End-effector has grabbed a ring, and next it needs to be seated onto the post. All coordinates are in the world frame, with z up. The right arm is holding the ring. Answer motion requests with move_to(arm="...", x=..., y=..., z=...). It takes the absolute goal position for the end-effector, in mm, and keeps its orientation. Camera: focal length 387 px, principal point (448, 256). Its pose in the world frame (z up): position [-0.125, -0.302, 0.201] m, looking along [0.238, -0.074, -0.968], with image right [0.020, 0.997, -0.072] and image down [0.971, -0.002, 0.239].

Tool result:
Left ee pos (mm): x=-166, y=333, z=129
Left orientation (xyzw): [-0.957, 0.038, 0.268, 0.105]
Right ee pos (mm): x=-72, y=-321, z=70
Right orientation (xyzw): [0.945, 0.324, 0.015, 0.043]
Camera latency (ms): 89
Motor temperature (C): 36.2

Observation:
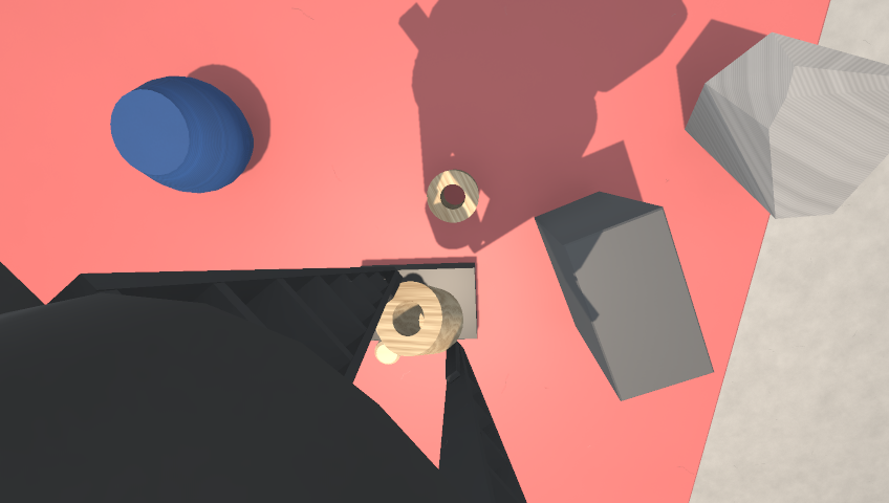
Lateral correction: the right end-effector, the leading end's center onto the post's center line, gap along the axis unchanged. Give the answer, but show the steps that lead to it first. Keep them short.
Now at x=-72, y=-321, z=70
Move by x=18, y=-20, z=0
x: -72 + 18 = -54
y: -321 - 20 = -341
z: 70 + 0 = 70
=> move_to(arm="right", x=-54, y=-341, z=70)
